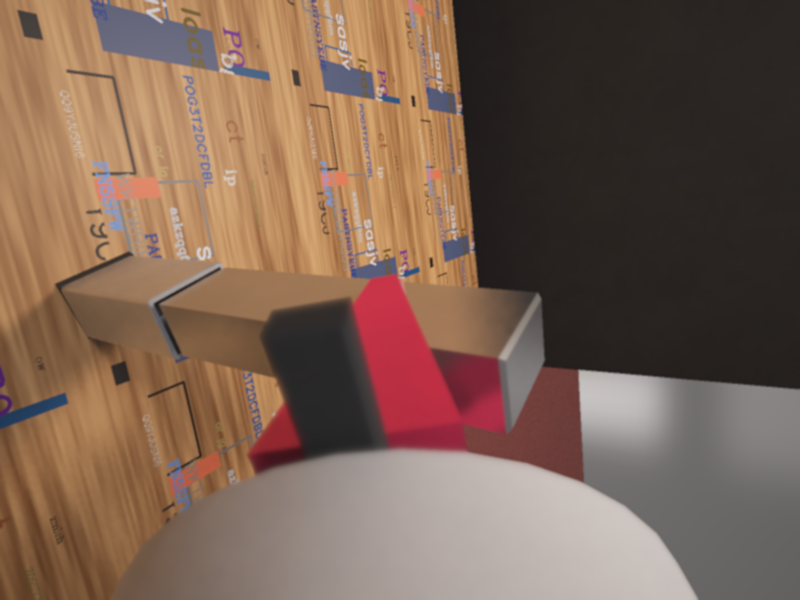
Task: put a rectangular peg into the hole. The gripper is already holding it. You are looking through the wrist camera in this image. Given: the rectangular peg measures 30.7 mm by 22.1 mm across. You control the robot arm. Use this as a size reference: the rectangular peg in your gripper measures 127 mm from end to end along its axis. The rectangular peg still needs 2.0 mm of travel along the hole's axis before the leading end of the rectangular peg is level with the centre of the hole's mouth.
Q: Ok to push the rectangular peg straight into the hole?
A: Yes. It's lined up and straight, so push it straight in.
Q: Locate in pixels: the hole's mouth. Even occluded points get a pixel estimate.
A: (199, 309)
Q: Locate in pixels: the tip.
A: (202, 309)
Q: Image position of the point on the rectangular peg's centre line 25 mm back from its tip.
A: (246, 316)
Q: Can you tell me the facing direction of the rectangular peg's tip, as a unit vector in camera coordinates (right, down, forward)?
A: [-0.85, -0.09, 0.52]
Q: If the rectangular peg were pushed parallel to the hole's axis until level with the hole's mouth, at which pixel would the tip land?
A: (199, 309)
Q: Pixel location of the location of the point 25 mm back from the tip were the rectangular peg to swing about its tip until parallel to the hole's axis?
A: (246, 316)
